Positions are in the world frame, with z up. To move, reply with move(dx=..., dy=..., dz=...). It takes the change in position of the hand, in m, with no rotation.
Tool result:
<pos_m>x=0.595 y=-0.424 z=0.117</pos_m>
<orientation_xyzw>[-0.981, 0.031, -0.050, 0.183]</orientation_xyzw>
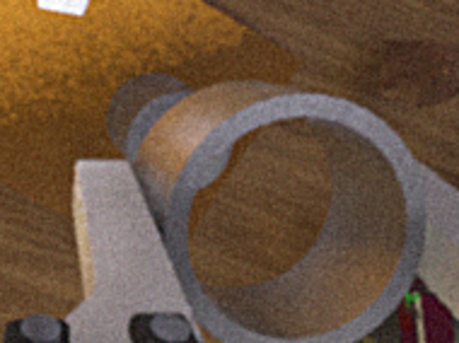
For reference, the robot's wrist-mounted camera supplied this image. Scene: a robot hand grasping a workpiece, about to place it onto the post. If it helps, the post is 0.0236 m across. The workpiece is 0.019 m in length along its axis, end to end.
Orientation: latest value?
[-0.981, 0.031, -0.050, 0.183]

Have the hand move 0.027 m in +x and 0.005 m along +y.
move(dx=0.027, dy=0.005, dz=0.000)
